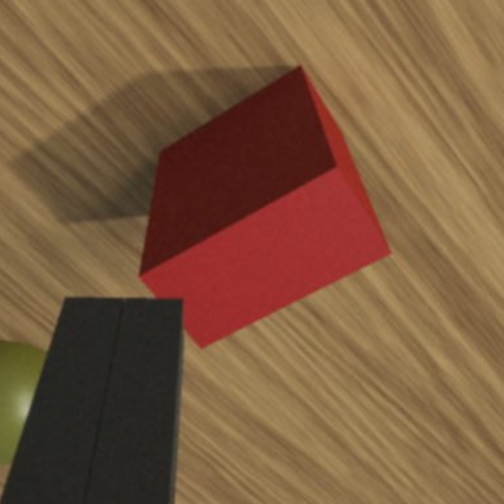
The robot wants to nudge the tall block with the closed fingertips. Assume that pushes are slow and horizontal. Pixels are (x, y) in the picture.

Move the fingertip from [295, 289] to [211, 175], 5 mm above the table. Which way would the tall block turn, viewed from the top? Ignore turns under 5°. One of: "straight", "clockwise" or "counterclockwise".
clockwise
